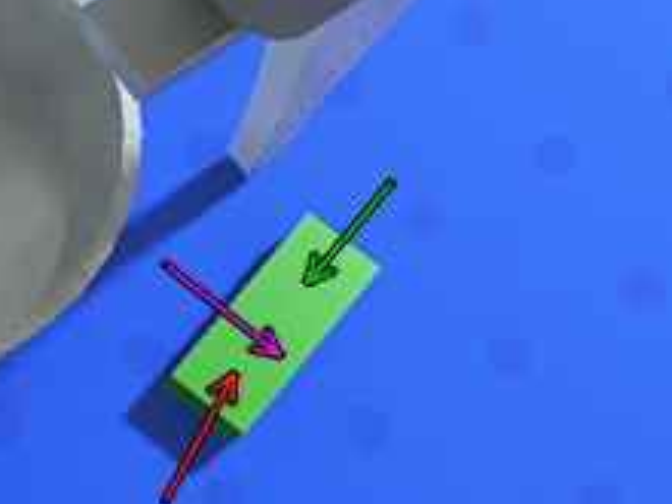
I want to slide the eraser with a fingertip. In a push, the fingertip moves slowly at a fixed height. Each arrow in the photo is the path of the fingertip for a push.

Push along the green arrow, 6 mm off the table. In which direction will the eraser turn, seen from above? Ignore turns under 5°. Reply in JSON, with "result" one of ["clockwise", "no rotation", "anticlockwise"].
{"result": "no rotation"}
